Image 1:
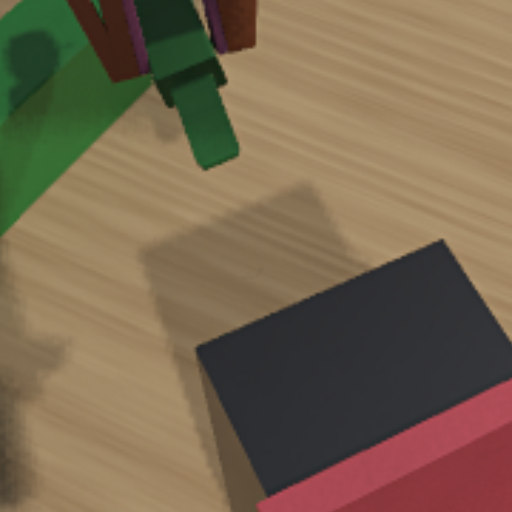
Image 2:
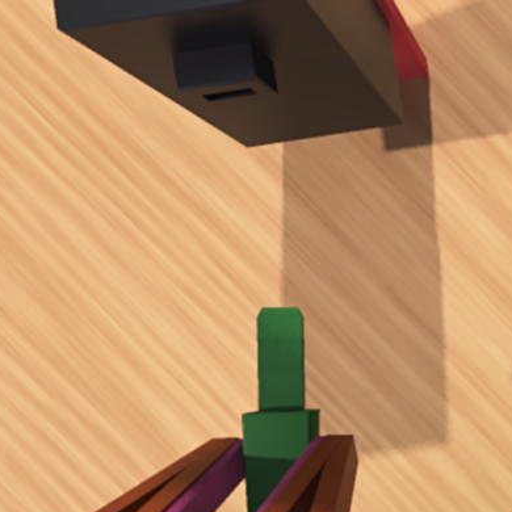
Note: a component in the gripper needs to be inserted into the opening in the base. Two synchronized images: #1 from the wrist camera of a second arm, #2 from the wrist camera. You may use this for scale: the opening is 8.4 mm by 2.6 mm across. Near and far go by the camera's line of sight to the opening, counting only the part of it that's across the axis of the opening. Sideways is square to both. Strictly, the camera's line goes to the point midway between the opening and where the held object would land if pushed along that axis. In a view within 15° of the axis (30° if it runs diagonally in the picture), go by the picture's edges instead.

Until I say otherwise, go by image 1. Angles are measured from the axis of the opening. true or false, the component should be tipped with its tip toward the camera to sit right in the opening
false
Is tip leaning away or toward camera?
toward
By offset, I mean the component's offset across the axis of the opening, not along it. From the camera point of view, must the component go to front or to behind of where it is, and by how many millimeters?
To front, 6.2 mm
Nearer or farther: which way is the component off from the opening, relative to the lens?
Farther
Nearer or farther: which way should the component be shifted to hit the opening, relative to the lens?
Nearer
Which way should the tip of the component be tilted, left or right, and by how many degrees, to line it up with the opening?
Right, 7 degrees
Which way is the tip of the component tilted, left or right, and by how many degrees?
Left, 7 degrees
